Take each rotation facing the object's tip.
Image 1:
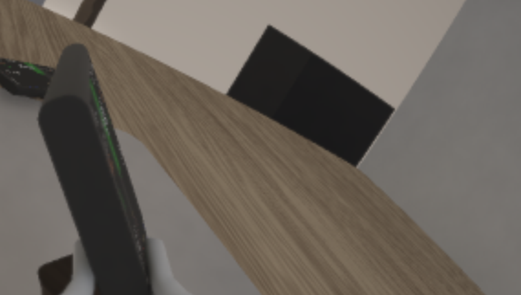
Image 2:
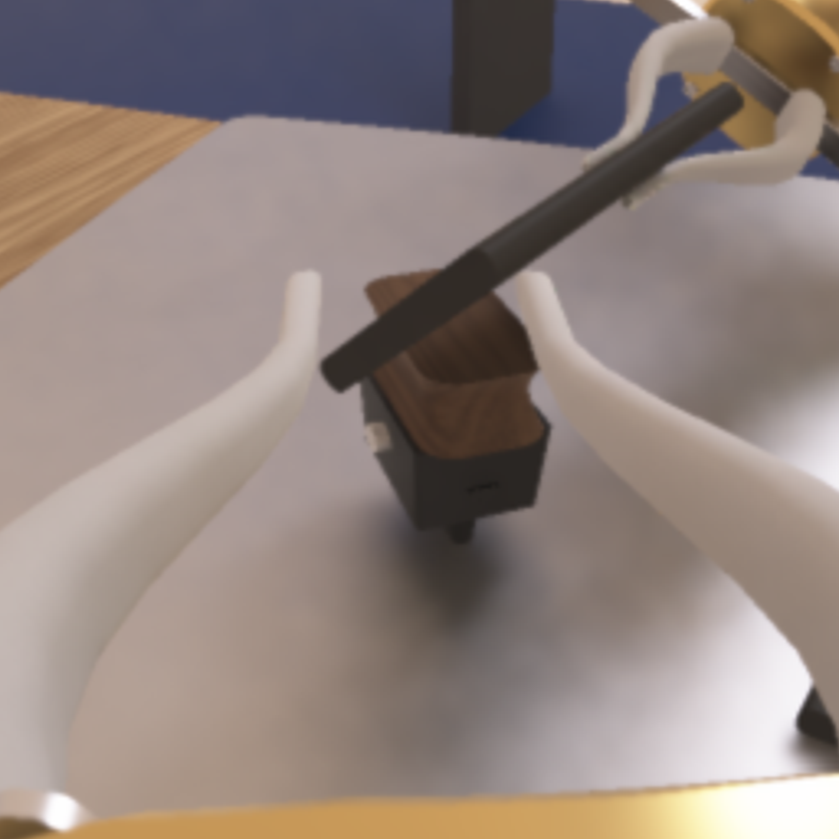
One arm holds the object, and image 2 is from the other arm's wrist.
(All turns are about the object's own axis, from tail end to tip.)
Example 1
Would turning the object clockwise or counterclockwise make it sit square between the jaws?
Counterclockwise
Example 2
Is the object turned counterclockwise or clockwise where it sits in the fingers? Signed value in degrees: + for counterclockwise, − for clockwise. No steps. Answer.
-18.5
